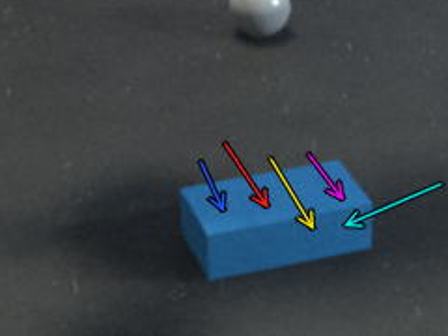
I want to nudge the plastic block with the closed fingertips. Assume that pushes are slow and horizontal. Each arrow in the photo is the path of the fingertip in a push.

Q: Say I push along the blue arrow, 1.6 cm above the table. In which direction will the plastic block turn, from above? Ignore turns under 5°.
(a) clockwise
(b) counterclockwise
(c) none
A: b
